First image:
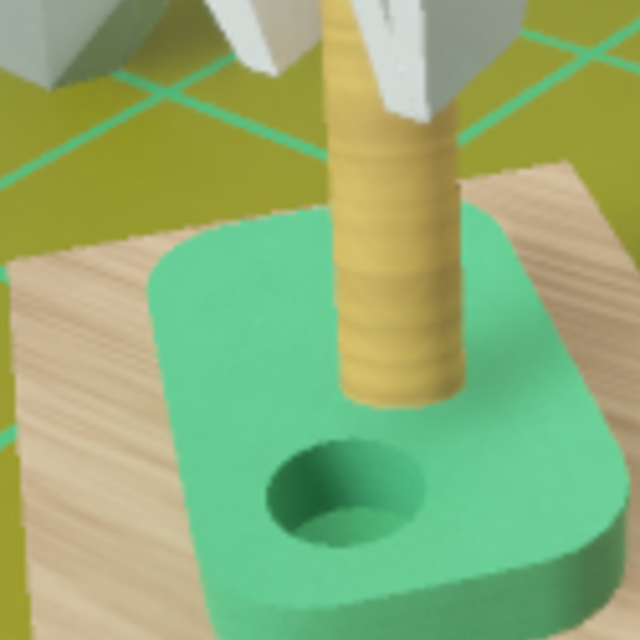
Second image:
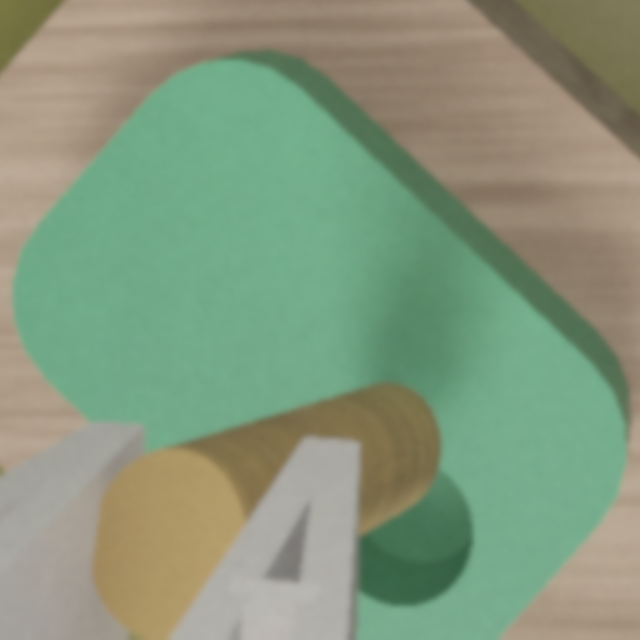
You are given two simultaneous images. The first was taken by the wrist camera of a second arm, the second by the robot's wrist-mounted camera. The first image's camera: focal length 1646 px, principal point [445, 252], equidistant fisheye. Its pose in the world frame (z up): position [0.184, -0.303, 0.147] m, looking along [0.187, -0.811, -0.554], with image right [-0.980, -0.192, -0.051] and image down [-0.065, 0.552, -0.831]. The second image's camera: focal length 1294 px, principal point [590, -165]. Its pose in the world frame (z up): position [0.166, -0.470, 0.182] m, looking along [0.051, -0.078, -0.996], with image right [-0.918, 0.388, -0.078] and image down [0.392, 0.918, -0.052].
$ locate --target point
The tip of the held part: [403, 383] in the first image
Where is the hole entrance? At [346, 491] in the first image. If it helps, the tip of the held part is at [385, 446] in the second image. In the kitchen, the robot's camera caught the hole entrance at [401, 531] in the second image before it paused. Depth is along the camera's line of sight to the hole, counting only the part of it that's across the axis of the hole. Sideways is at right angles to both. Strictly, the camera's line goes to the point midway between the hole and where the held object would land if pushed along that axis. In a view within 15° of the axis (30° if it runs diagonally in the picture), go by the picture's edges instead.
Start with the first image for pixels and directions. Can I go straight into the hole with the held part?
Not yet. Swing the held part's back end 2° left and 16° towards the camera, pivoting on its tip. Shift the held part 7 mm left and 9 mm towards the camera. Then guide it straight in.
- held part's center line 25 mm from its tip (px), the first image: [393, 143]
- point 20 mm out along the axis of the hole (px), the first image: [327, 328]
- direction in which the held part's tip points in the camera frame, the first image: [0.03, 0.95, 0.31]
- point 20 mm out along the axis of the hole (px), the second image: [354, 633]
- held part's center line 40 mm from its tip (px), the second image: [198, 528]
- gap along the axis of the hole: 6 mm
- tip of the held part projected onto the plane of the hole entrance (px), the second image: [397, 425]
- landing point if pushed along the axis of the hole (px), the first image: [407, 426]

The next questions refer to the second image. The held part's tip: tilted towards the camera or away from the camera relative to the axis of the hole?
away

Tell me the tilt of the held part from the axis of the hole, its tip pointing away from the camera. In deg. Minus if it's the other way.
+9
